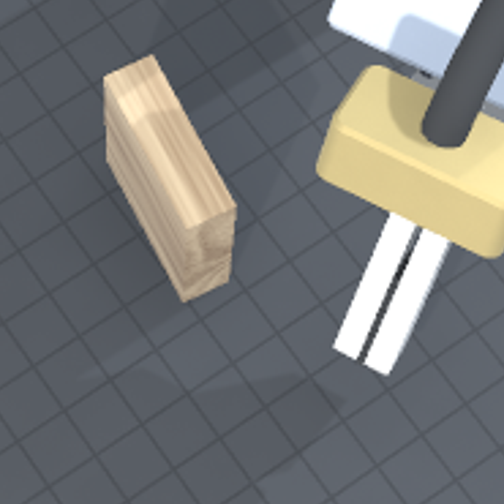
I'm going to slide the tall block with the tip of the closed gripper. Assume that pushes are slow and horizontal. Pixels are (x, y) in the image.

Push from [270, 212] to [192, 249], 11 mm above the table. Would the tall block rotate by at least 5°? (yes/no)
yes

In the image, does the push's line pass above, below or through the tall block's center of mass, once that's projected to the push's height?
Below it

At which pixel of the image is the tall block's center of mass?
[168, 181]

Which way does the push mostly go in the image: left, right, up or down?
left
